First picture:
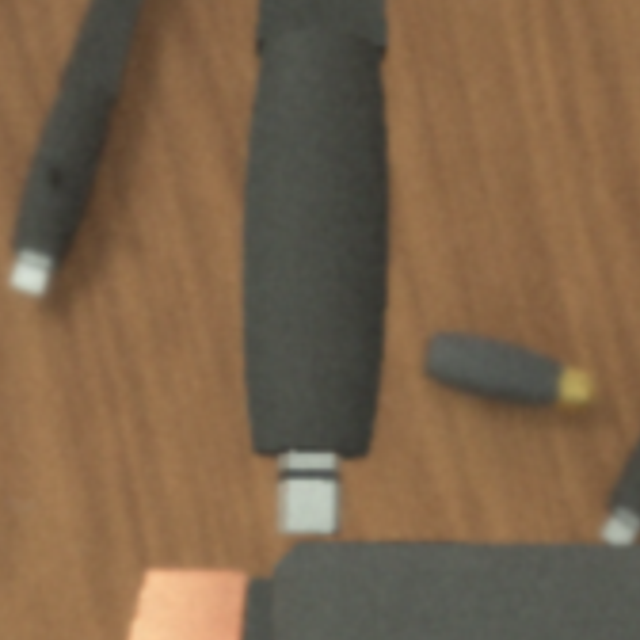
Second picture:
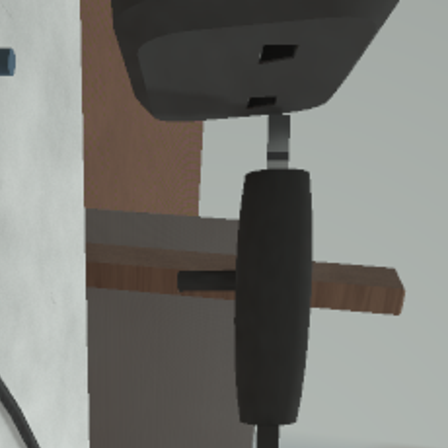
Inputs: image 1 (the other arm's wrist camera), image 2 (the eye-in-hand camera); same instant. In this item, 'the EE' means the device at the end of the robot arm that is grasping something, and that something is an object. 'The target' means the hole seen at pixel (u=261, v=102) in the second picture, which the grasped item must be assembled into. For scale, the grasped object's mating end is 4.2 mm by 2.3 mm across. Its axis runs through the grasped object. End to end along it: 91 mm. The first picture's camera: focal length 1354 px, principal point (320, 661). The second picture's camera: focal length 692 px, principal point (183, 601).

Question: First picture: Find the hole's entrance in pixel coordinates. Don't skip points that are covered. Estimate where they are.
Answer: (383, 541)
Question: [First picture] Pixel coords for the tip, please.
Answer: (309, 533)
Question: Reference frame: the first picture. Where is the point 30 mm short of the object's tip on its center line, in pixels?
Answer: (320, 70)
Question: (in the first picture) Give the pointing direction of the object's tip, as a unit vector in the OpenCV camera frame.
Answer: [-0.02, 1.00, 0.03]
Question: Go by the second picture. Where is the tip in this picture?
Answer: (279, 118)
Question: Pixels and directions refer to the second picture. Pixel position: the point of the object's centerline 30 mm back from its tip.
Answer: (268, 410)
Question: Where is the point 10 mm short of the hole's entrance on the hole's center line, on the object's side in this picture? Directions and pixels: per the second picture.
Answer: (264, 217)
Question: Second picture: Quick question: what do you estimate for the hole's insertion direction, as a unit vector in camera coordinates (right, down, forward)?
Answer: [-0.07, -0.91, -0.40]
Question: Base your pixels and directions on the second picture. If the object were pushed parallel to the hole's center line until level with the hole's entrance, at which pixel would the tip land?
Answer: (279, 112)
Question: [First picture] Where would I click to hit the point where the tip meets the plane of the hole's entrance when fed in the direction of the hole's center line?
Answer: (309, 541)
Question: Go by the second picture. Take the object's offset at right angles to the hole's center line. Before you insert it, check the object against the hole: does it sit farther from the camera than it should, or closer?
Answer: Farther
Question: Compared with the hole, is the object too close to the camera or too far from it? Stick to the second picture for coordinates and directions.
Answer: Too far
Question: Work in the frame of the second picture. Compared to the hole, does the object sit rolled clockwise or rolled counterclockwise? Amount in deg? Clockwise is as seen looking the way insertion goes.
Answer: Counterclockwise, 5°
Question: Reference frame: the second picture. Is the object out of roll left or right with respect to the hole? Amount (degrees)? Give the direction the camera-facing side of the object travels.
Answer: Left, 5°
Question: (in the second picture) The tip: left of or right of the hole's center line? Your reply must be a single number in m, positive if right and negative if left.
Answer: 0.002
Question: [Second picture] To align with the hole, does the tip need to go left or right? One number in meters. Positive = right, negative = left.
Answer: -0.002
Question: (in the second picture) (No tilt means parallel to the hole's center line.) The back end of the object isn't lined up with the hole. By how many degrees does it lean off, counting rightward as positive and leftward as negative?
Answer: -3°
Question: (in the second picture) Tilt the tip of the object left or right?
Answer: Left
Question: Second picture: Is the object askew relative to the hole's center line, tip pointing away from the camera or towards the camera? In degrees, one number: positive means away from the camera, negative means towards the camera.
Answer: 1
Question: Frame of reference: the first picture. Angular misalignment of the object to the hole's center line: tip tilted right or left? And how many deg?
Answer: Left, 1°
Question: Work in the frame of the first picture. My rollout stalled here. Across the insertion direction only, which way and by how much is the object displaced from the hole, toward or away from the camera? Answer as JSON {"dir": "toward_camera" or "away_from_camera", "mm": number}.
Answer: {"dir": "toward_camera", "mm": 2}
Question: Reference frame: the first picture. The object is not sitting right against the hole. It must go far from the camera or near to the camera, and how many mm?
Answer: Far from the camera, by 2 mm.
